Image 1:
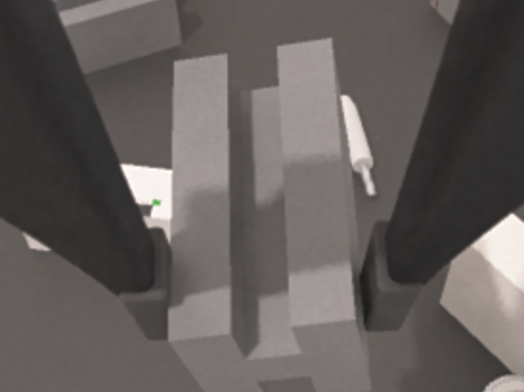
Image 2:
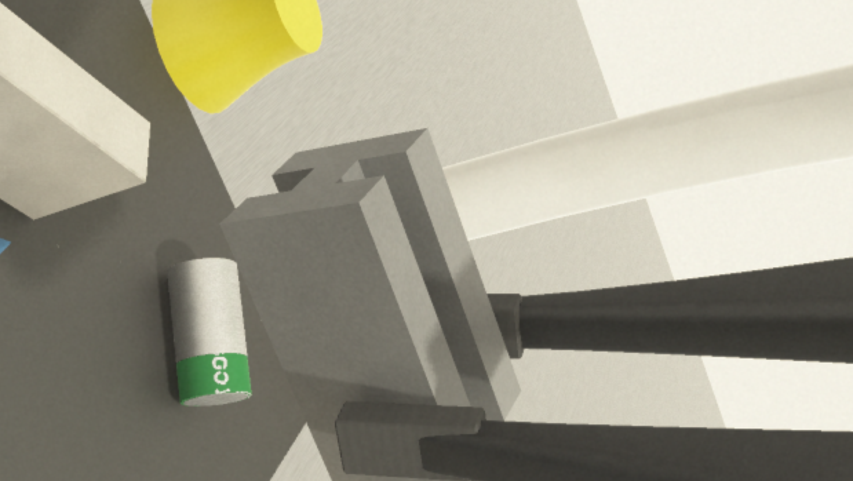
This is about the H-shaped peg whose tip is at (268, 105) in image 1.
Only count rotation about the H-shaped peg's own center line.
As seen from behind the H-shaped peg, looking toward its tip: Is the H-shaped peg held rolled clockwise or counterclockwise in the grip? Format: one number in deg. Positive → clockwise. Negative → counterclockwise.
-10
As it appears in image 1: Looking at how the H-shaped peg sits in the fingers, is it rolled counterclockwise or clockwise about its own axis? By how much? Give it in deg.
counterclockwise, 10 degrees
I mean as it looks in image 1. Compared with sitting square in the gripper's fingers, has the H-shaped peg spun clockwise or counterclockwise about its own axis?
counterclockwise
